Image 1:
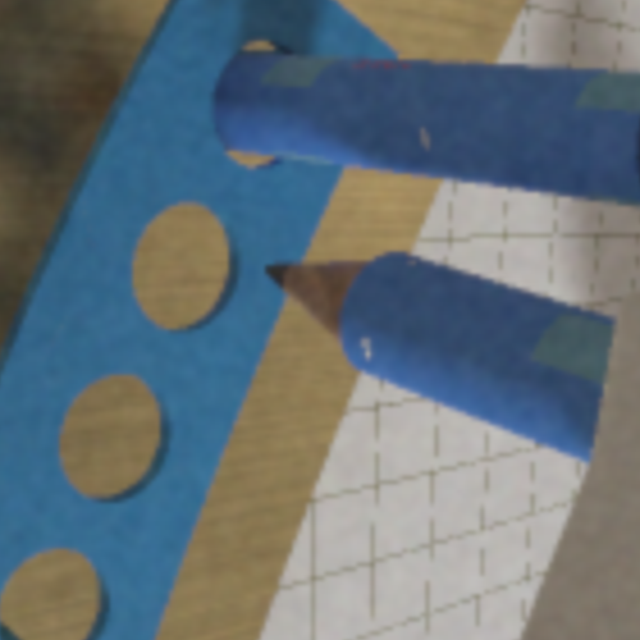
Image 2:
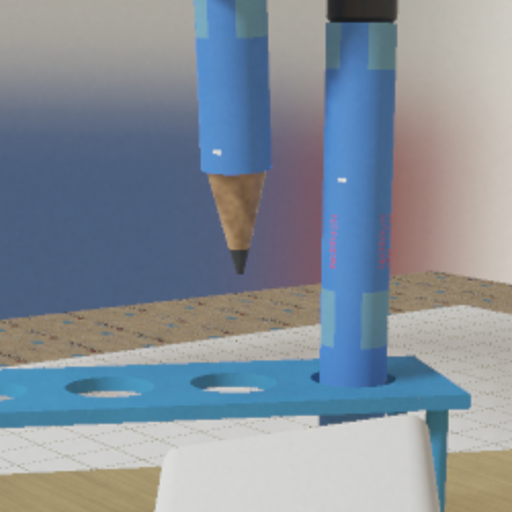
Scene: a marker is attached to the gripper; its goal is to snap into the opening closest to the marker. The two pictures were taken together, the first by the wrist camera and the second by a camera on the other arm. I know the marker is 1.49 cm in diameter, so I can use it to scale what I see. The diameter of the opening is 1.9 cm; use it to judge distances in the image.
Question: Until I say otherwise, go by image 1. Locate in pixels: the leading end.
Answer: [268, 269]

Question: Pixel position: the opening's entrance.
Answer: [187, 267]

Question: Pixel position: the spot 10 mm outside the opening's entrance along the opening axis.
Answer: [224, 278]

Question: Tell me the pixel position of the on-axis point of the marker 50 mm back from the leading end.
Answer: [570, 379]

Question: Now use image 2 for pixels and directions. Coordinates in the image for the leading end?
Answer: [240, 273]

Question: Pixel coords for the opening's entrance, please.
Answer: [233, 382]

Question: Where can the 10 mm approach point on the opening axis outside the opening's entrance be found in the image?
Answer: [233, 336]

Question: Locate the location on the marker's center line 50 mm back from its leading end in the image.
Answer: [231, 33]

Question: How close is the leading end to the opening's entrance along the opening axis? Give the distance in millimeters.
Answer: 23 mm

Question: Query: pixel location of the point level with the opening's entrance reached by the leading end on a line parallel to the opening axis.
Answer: [239, 378]

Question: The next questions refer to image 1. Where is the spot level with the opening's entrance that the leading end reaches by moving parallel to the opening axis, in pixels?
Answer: [177, 246]

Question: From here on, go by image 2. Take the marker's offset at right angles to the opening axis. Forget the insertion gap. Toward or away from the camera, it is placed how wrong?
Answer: Too far away from the camera

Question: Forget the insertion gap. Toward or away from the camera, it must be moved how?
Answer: Toward the camera

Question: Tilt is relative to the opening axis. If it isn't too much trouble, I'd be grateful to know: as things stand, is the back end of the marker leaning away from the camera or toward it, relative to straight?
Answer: Toward

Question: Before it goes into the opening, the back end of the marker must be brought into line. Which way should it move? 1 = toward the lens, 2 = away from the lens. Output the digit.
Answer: 2

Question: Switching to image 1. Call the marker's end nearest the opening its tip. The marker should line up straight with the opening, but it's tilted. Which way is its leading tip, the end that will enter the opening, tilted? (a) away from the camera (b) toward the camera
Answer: b

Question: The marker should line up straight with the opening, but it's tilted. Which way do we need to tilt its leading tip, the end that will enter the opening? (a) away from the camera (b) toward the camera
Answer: a
